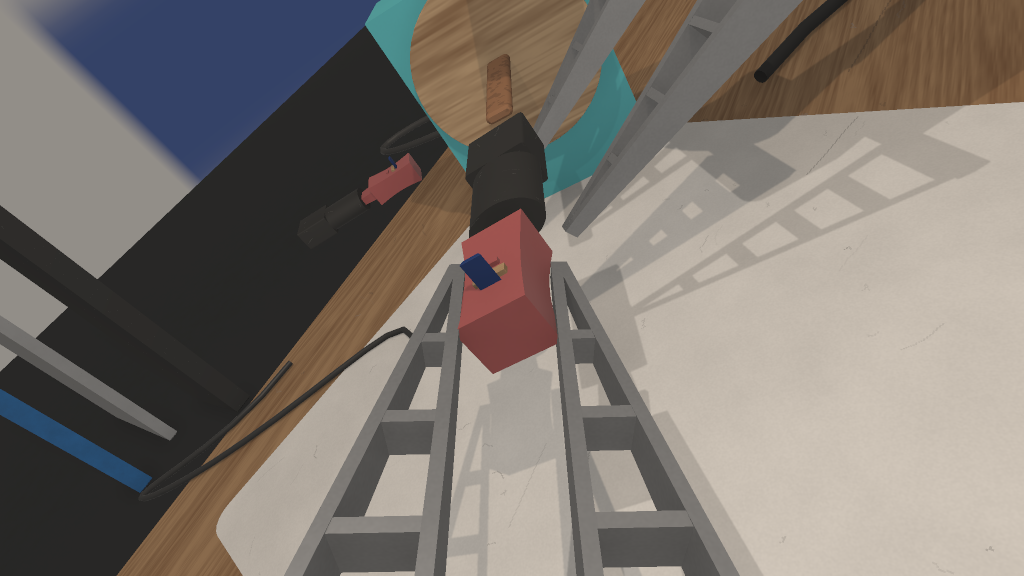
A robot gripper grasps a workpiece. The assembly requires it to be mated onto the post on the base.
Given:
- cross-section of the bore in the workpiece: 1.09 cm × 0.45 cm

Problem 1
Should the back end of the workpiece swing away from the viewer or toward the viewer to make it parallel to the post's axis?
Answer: away
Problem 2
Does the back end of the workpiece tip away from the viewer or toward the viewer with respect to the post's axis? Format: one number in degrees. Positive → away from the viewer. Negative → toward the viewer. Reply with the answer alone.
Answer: -2
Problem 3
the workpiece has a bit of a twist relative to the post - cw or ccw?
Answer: ccw
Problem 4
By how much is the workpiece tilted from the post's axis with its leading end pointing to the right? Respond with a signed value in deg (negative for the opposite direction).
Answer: 1
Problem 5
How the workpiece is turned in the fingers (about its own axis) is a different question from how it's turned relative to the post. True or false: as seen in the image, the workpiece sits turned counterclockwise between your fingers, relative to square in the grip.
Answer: True
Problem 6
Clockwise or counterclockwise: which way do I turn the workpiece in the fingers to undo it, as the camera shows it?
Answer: clockwise
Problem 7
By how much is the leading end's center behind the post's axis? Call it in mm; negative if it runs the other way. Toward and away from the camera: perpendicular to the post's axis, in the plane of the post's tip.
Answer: 0.2
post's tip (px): [499, 115]
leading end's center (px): [506, 145]
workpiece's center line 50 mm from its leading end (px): [507, 225]
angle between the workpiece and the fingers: 1°
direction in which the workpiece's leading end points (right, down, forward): [-0.01, -0.61, 0.79]
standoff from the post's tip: 23.0 mm
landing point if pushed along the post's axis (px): [505, 116]
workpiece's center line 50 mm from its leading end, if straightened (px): [509, 231]
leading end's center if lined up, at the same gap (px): [499, 145]
